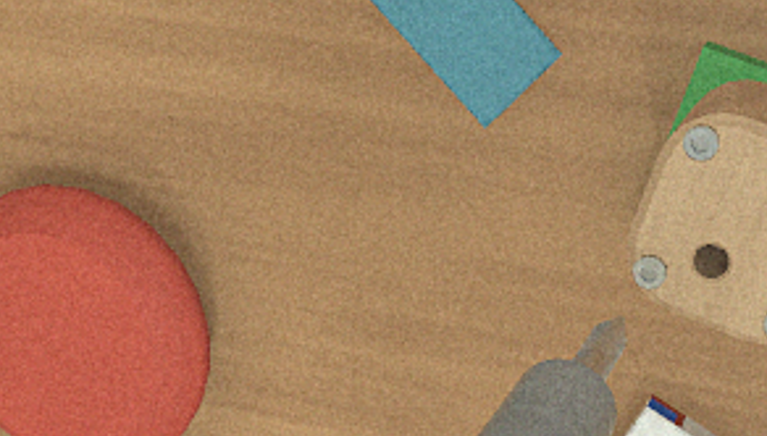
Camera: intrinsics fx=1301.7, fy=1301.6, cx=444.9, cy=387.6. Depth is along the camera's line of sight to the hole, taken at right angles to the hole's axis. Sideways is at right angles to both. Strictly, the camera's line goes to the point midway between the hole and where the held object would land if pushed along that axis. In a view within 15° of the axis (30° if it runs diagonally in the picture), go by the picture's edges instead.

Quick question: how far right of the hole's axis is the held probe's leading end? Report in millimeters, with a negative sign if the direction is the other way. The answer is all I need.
-7
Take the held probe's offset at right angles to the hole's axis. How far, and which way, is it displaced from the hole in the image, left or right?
7 mm left
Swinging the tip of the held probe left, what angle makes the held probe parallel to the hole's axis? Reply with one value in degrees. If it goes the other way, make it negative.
1
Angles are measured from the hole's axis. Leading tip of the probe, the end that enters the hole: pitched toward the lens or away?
Toward the lens
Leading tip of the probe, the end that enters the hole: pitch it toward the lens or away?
Away
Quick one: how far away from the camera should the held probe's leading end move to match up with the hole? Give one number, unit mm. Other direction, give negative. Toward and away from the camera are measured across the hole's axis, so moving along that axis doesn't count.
2
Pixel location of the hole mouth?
[710, 262]
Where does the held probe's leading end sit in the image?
[621, 318]
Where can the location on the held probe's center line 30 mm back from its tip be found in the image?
[556, 421]
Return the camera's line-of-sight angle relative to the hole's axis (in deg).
17 deg
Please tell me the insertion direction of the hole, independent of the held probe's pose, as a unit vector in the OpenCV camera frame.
[0.31, -0.36, 0.88]
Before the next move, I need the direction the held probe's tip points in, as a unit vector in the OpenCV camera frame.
[0.35, -0.41, 0.84]
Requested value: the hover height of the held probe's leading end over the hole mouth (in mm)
42 mm
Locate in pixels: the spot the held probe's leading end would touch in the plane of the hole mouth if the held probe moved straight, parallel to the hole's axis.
[672, 231]
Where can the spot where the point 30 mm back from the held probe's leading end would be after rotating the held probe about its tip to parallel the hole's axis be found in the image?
[569, 407]
